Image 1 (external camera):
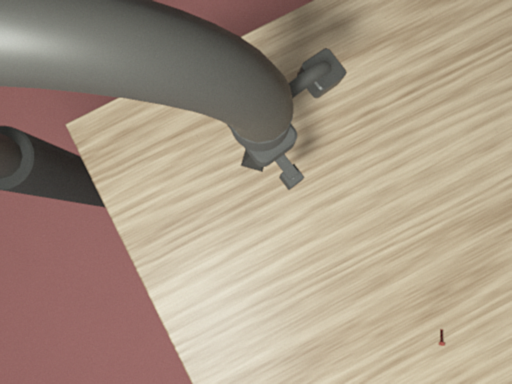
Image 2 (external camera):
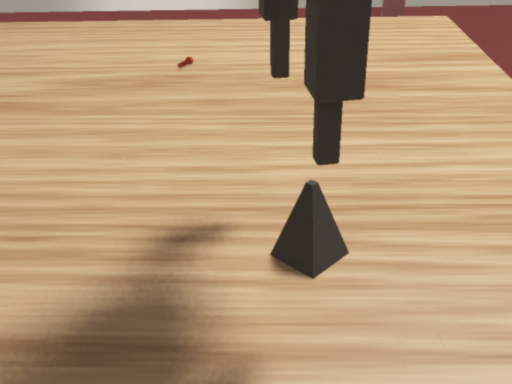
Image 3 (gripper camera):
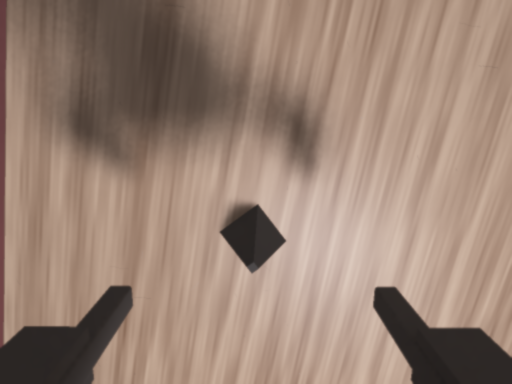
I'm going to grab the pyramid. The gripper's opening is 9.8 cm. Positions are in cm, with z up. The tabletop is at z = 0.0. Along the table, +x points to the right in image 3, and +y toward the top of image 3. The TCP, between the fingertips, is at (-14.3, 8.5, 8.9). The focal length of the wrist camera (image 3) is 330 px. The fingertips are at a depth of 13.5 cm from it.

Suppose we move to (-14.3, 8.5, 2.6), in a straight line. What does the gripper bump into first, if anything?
Nothing

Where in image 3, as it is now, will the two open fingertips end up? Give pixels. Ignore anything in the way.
(171, 239) and (335, 240)
